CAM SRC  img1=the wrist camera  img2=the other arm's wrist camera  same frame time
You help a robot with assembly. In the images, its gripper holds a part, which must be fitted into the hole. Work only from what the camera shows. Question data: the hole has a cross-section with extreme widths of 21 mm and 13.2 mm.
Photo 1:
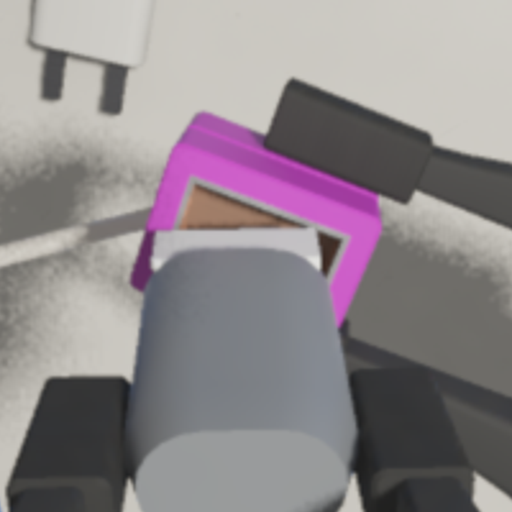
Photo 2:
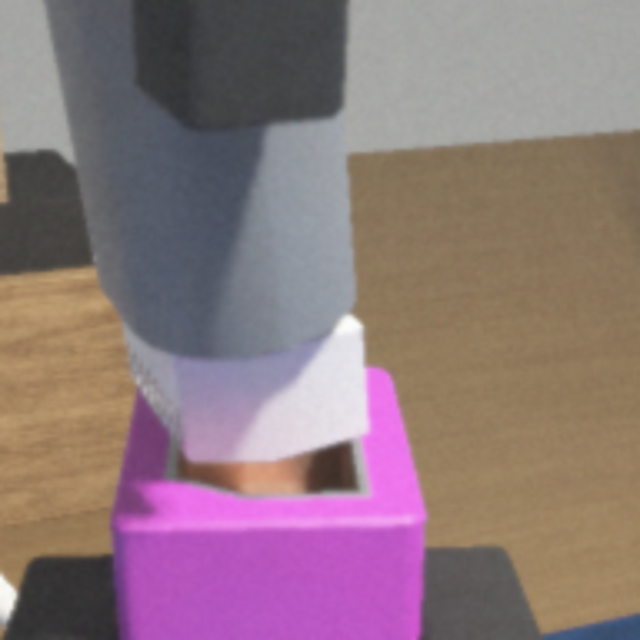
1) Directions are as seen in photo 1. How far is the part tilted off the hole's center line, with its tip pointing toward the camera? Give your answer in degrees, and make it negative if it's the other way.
6
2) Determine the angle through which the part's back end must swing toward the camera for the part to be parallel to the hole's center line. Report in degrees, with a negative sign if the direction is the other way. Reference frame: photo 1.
6
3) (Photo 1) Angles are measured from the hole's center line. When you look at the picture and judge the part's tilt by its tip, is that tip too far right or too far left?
The tip is too far left.
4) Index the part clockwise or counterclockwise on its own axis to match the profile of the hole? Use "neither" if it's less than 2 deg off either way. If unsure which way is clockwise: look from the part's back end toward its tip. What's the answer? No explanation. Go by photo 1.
Clockwise
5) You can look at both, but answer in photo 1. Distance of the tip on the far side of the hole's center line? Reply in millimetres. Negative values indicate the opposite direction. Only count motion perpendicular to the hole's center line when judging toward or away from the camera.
2.0
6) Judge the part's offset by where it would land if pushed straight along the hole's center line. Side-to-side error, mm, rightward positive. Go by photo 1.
-1.4 mm
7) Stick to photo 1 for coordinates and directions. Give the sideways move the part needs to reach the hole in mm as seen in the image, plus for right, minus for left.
+1.4 mm
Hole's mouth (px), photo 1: (252, 255)
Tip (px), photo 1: (236, 273)
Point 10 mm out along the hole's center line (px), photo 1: (245, 281)
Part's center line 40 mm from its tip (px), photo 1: (241, 454)
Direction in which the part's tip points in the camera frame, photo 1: [-0.04, -0.55, 0.83]
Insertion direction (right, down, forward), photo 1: [0.07, -0.44, 0.90]
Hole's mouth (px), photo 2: (265, 436)
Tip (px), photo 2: (237, 397)
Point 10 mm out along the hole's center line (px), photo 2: (262, 311)
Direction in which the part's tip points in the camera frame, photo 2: [0.09, 0.79, 0.61]
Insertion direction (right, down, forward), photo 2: [0.01, 0.87, 0.49]
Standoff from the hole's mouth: 2.8 mm
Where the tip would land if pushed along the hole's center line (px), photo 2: (238, 430)
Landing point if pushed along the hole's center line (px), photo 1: (238, 266)
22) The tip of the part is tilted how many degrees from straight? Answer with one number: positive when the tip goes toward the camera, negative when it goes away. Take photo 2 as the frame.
-8°
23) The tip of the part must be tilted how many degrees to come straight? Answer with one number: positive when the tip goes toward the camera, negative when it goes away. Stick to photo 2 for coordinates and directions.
+8°
